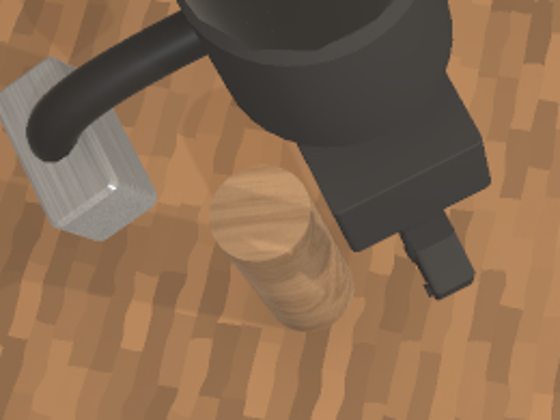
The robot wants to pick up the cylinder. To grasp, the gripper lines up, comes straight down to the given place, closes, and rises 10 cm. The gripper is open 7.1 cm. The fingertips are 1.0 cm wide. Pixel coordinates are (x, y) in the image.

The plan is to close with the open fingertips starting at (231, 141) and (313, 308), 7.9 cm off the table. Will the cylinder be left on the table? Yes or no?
No
